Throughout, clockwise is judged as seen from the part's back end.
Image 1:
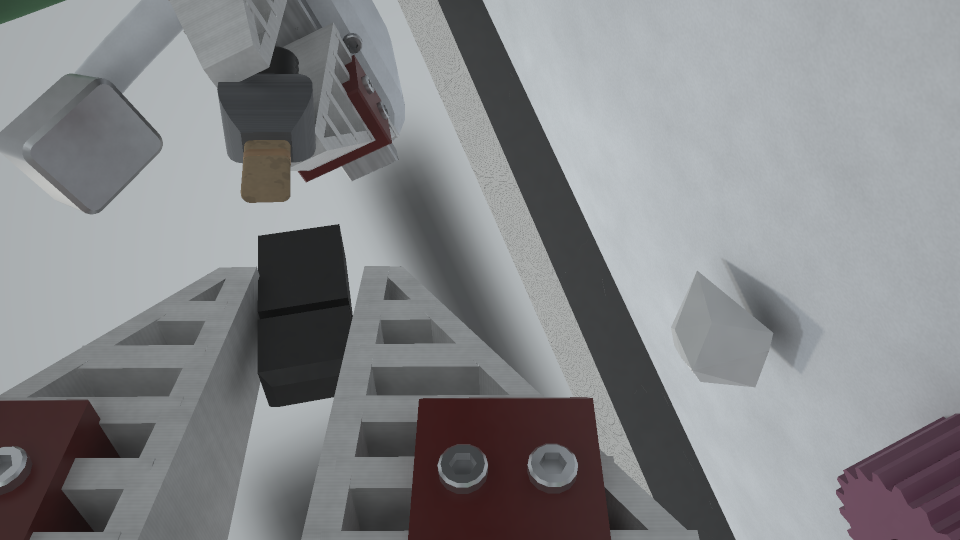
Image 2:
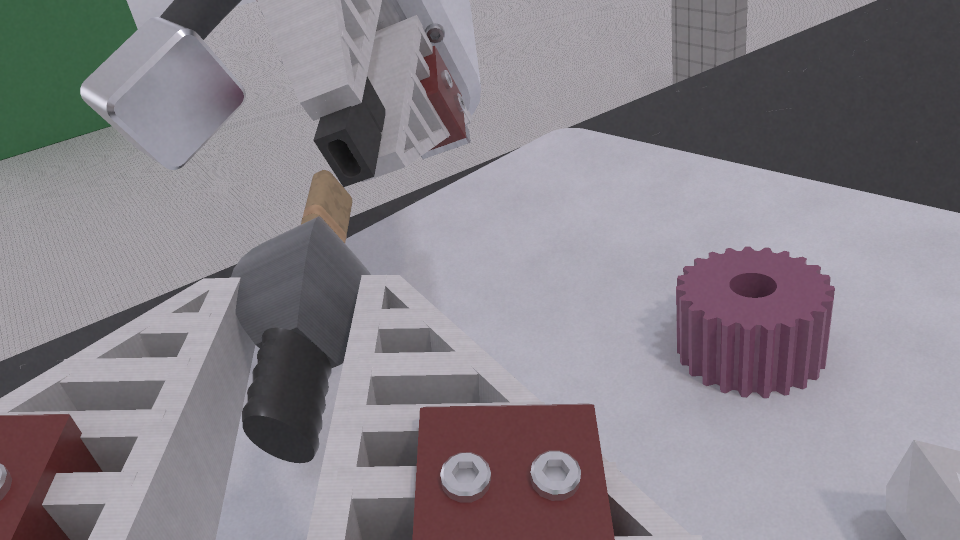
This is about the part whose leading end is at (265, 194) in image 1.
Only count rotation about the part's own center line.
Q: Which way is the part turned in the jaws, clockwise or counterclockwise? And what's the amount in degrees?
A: Counterclockwise, 28 degrees

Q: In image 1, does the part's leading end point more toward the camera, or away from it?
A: Toward
